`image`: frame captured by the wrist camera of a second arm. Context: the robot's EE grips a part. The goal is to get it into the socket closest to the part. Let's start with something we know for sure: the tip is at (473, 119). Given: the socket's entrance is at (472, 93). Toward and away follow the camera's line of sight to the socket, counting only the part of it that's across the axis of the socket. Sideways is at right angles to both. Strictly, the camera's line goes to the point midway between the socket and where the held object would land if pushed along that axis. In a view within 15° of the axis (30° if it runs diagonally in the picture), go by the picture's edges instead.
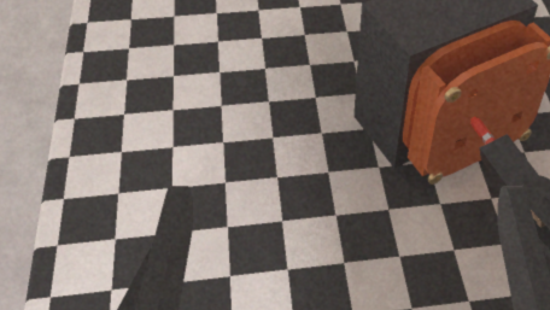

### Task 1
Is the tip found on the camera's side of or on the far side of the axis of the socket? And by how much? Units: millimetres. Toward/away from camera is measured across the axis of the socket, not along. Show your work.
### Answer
Tip at (473, 119), socket at (472, 93)
Gap along the axis ≈ 7.8 mm
Pushed straight in, it lands at (461, 106)
Its miss has a component of 1.9 px away from the camera
Scale that way ≈ 1.2 px/mm
Offset = 1.9 / 1.2 = 1.6 mm
Answer: far side, 1.6 mm
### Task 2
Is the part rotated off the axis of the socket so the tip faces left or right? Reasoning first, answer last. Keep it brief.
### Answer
Tip at (473, 119)
30 mm back along its center line: (514, 174)
If it were straight, that would be at (522, 172)
The difference has a component of 7.2 px left
At about 2.71 px/mm, that's 7.2 / 2.71 = 2.7 mm
Its rear end leans asin(2.7 / 30) = 5° that way, so its tip points right
Answer: right
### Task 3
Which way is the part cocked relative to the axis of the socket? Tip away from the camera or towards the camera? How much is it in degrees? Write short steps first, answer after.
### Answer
Tip at (473, 119)
30 mm back along its center line: (514, 174)
If it were straight, that would be at (522, 172)
The difference has a component of 3.5 px towards the camera
At about 1.04 px/mm, that's 3.5 / 1.04 = 3.4 mm
Its rear end leans asin(3.4 / 30) = 7° that way, so its tip points away from the camera
Answer: away, 7°
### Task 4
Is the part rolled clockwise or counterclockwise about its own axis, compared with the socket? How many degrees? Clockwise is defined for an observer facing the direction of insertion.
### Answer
Unclear from this view: probably between 1° clockwise and 52° counterclockwise. I'd look again from closer, or from another side.
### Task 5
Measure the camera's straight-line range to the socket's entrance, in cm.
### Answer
29.6 cm
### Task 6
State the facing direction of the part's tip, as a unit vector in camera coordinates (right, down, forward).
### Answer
[-0.38, -0.64, 0.66]
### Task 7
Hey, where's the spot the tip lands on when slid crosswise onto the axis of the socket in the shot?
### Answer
(484, 106)
